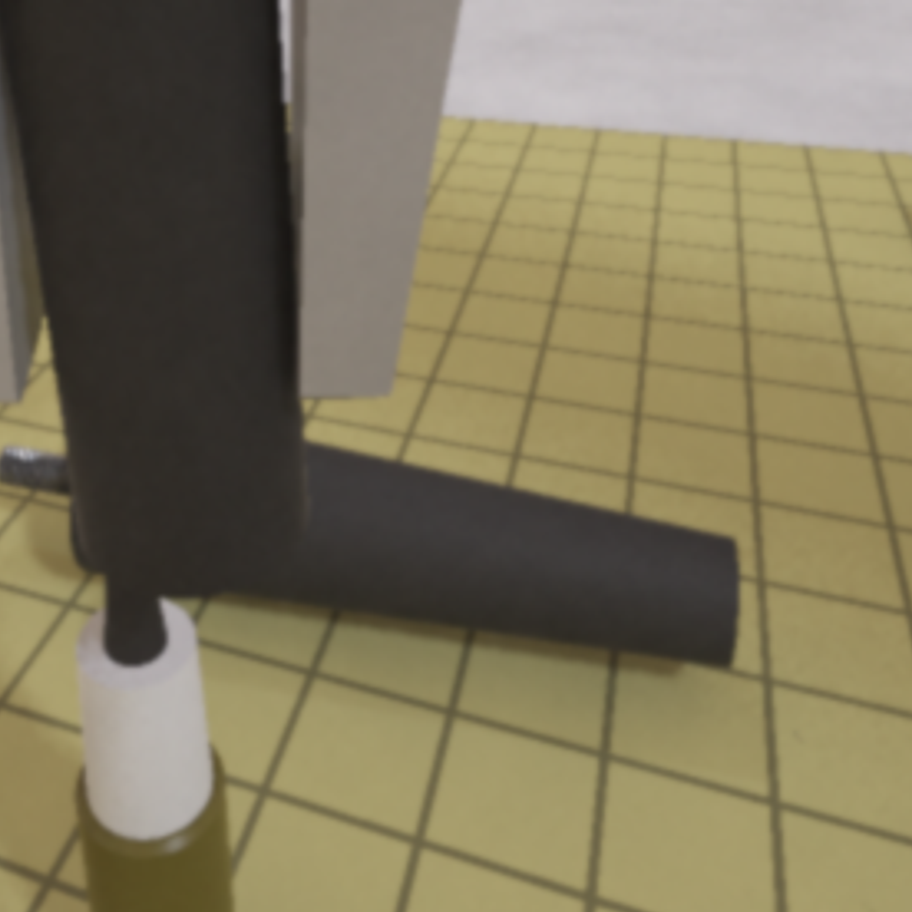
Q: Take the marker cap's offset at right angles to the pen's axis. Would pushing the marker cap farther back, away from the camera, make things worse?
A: No
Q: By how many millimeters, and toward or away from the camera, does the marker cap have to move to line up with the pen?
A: 13.4 mm away from the camera.
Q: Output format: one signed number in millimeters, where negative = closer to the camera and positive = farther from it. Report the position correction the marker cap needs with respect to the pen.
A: 13.4
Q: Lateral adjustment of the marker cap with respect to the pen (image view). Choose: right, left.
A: Left
